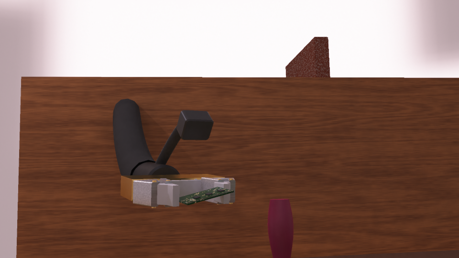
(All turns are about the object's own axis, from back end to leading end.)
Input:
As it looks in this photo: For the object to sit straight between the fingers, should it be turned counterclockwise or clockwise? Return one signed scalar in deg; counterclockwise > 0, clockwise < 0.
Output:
-12

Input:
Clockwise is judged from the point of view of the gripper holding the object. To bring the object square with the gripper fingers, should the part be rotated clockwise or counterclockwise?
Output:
Counterclockwise
